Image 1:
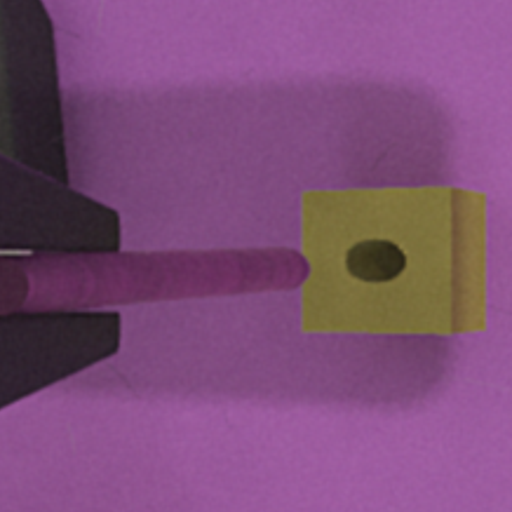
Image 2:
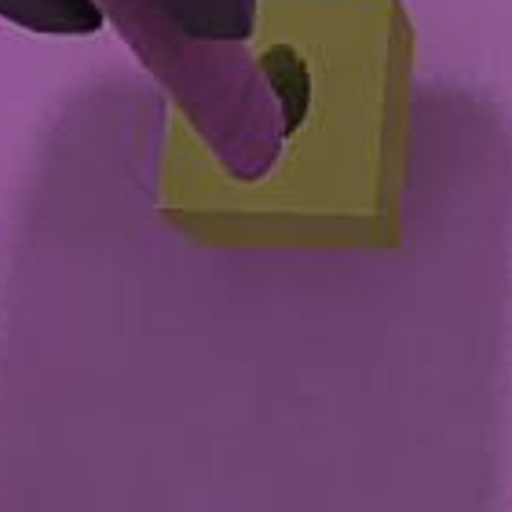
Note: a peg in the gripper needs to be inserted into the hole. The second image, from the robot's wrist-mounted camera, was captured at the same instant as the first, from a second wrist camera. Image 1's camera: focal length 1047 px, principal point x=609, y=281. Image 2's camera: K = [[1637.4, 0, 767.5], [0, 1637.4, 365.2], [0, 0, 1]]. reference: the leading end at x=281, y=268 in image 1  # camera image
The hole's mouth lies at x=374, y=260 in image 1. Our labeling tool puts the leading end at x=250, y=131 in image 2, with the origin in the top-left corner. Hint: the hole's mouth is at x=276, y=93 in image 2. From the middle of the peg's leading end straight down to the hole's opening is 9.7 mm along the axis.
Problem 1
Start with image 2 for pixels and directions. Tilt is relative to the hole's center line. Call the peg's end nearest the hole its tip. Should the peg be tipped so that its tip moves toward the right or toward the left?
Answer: Its tip should move toward the right.
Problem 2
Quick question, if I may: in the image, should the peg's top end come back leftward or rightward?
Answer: It should come back 3° leftward.
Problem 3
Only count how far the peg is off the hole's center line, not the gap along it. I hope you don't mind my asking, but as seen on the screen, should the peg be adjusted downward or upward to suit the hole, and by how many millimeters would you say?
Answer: Upward, 7.2 mm
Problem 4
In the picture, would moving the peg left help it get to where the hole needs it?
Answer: Yes
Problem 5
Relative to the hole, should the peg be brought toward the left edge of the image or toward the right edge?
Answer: It should be brought toward the left edge.
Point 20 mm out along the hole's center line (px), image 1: x=280, y=257
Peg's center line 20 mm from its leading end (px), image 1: x=160, y=275
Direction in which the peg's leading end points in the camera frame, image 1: [0.33, -0.05, 0.94]
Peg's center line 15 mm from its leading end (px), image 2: x=201, y=59
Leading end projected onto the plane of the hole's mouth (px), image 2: x=281, y=172
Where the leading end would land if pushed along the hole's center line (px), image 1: x=326, y=269
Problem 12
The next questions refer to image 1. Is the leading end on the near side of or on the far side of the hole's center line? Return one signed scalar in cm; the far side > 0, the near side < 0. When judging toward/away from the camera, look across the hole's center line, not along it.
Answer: 0.72
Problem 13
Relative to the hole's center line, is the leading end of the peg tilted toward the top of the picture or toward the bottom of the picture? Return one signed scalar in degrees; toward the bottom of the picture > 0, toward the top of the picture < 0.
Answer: -3
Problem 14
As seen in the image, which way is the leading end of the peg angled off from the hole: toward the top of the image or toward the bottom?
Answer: top
